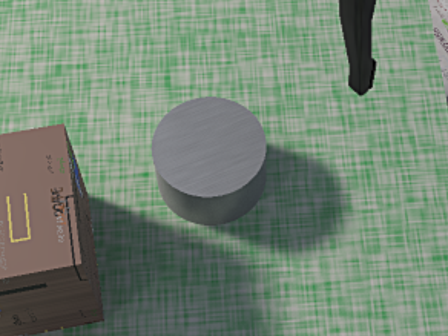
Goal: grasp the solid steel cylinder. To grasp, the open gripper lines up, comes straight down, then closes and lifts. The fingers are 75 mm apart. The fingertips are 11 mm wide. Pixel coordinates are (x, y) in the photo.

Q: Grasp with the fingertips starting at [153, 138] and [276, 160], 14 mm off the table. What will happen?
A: It's held firmly, and lifts cleanly.
